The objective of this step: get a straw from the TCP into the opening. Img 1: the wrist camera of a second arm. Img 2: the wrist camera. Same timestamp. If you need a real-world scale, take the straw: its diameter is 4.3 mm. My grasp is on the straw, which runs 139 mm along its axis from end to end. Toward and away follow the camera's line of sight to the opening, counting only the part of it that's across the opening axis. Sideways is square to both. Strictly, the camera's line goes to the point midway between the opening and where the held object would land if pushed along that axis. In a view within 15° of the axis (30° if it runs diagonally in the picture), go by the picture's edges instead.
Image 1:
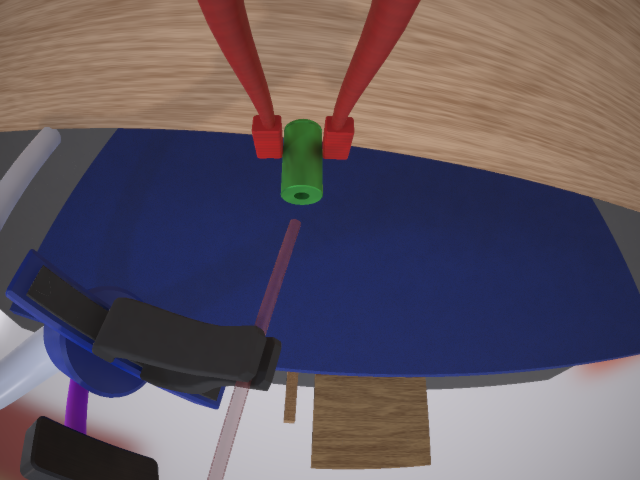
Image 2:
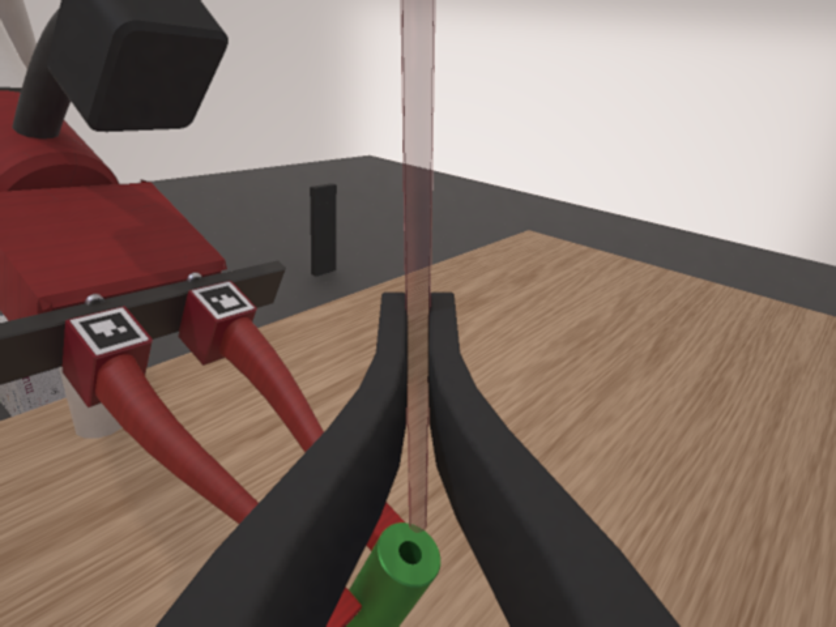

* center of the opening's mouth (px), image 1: (301, 196)
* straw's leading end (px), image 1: (295, 222)
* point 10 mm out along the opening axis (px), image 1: (301, 218)
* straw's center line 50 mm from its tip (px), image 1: (254, 346)
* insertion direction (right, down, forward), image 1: [-0.02, -0.94, 0.34]
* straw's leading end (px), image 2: (417, 524)
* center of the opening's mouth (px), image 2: (410, 552)
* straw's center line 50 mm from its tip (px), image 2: (417, 362)
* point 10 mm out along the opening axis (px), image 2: (425, 530)
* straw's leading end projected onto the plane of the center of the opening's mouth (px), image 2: (399, 552)
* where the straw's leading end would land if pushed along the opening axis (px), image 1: (296, 194)
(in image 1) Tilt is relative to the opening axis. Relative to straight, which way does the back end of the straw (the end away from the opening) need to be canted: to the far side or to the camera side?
Far side
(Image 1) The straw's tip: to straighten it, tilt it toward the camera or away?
Toward, by 16°.
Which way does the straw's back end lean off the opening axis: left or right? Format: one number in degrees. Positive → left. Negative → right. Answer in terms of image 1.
+14
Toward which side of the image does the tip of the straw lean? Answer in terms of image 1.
Right
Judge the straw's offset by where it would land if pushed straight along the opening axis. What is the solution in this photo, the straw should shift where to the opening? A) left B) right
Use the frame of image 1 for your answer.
B
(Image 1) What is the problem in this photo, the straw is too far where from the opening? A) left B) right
A
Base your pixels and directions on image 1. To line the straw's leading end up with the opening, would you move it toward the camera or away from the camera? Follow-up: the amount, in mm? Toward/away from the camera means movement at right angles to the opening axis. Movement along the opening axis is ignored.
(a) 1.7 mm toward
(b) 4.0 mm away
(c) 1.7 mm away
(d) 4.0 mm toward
c
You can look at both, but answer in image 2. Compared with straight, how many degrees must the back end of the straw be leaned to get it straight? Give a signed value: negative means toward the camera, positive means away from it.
+11°
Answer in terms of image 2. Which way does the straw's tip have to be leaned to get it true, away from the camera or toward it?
Toward
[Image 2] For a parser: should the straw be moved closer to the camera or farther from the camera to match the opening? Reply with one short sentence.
It should be moved farther from the camera.
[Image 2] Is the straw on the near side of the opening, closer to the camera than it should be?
Yes
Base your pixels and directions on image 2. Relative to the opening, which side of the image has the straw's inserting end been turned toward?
Right
